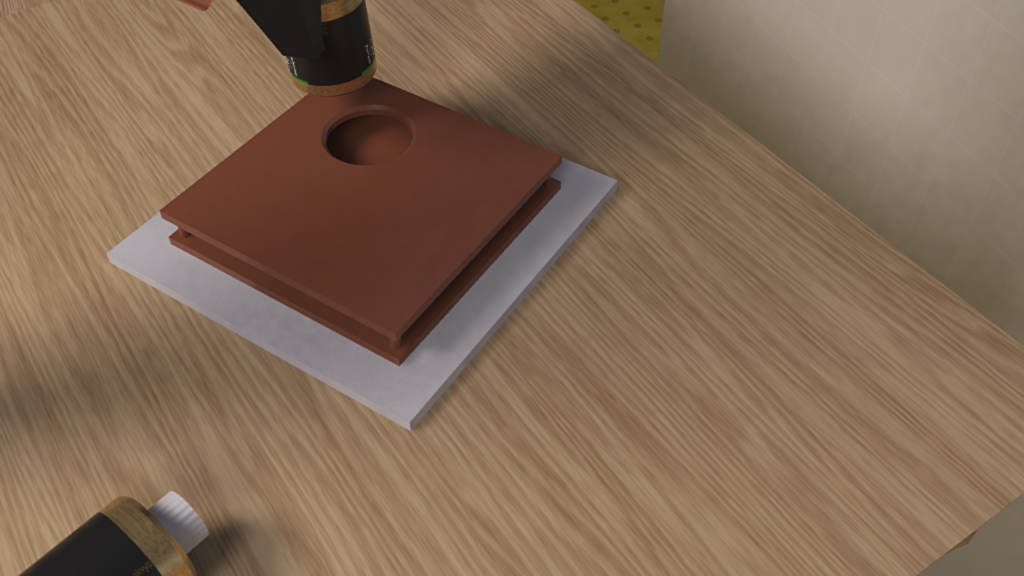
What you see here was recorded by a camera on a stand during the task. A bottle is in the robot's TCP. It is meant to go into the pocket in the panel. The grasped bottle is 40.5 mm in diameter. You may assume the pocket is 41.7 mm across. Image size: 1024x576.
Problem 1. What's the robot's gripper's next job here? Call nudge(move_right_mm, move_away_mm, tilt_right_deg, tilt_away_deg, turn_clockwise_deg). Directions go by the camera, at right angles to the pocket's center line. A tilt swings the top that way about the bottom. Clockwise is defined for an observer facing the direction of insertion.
nudge(11.7, -21.8, 3, -2, 0)

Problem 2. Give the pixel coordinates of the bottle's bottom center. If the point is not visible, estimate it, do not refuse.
(335, 74)

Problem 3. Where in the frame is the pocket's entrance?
(368, 134)

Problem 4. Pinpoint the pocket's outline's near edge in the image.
(373, 162)

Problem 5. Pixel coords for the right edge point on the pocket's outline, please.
(412, 128)

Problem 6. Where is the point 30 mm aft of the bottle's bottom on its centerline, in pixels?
(322, 18)

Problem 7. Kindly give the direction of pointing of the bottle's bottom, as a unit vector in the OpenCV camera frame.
[0.06, 0.70, 0.71]

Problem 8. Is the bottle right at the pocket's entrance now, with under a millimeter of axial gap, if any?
No

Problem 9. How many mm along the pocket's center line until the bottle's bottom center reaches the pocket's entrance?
20 mm

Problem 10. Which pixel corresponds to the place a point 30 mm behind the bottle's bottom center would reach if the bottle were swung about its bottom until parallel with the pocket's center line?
(326, 19)

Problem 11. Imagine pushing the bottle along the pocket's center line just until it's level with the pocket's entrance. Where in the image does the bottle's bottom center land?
(340, 109)
